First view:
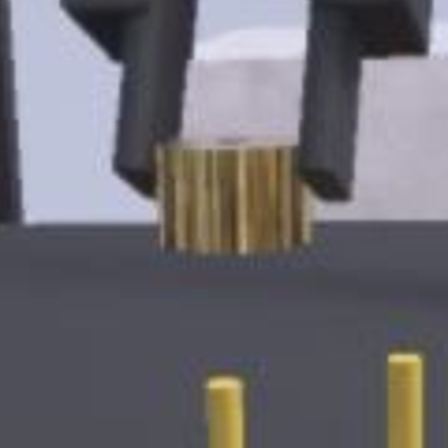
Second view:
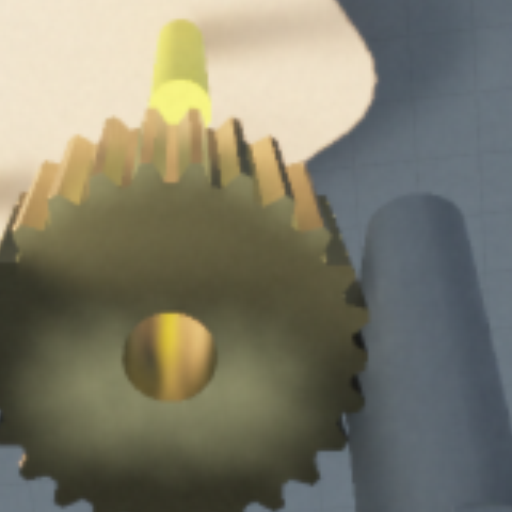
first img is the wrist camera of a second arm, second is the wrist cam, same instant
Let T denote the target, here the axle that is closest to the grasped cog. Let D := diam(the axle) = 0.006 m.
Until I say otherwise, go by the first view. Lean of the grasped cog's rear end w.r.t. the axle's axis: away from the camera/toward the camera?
Away

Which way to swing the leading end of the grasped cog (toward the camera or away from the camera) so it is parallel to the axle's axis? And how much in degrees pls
Away, 2 deg

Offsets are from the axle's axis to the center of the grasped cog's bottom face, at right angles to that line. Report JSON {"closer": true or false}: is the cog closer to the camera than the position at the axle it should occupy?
{"closer": false}

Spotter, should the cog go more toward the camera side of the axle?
Yes

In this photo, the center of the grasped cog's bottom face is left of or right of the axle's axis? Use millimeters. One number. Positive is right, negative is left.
2.8

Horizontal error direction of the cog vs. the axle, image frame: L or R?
R
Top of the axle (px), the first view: (223,383)
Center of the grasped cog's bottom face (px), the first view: (235,240)
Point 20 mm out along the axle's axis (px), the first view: (219,272)
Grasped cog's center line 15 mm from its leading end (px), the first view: (233,156)
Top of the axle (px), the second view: (179,111)
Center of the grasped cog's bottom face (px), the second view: (171,274)
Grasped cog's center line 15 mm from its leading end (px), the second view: (170,343)
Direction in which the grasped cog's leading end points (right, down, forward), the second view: [0.05, -0.30, 0.95]
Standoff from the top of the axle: 23.9 mm
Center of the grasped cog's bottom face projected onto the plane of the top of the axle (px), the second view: (173,203)
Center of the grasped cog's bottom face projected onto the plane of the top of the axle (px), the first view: (239,369)

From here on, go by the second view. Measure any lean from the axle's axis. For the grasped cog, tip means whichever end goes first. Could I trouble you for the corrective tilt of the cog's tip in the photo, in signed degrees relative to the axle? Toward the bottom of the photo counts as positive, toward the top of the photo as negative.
+2°
